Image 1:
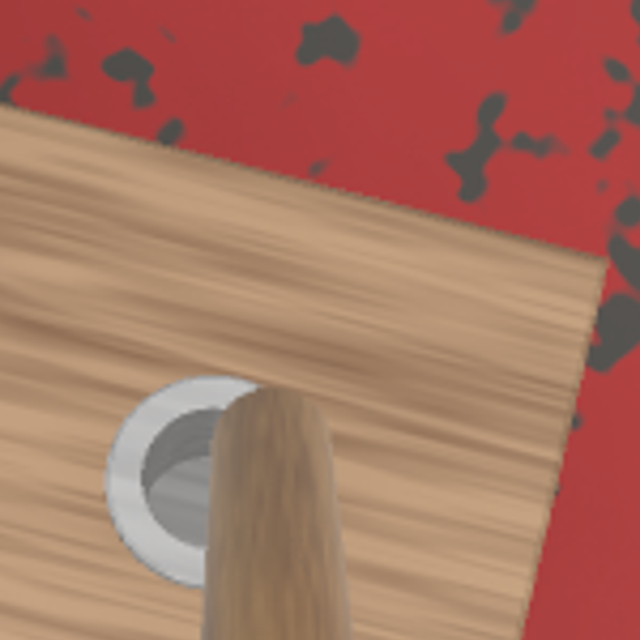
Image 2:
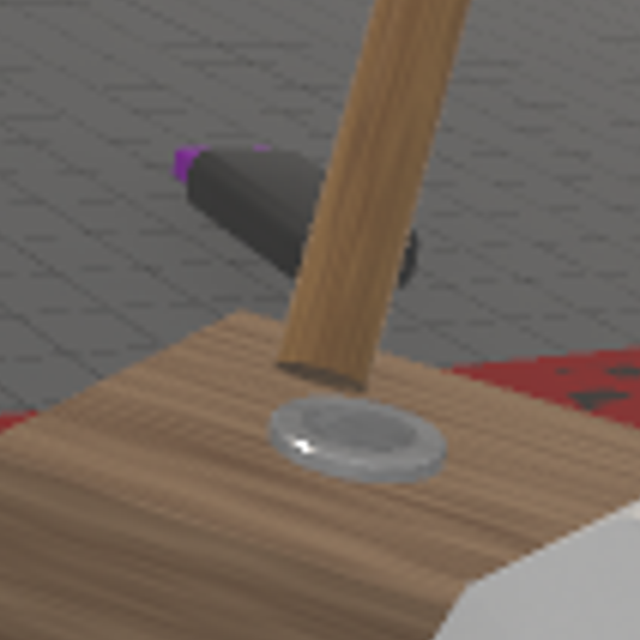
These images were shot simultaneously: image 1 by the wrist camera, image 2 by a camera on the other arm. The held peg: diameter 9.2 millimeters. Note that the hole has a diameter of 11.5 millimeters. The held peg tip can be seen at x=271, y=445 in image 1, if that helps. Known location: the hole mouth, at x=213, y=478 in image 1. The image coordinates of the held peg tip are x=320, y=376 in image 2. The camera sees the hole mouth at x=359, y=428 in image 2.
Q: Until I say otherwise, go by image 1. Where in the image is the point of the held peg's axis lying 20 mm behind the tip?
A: x=273, y=524
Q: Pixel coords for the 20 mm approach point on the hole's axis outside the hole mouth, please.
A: x=222, y=415
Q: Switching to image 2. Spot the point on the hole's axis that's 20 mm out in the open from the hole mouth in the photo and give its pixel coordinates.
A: x=393, y=230
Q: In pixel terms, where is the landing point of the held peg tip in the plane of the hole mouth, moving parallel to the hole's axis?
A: x=312, y=424
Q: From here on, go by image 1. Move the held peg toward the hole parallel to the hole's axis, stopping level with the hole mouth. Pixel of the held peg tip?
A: x=268, y=459
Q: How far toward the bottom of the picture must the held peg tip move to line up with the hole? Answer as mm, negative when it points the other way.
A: +1.6
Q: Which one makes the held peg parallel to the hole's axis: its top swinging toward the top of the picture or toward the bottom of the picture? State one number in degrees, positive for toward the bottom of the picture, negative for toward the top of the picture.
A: -30
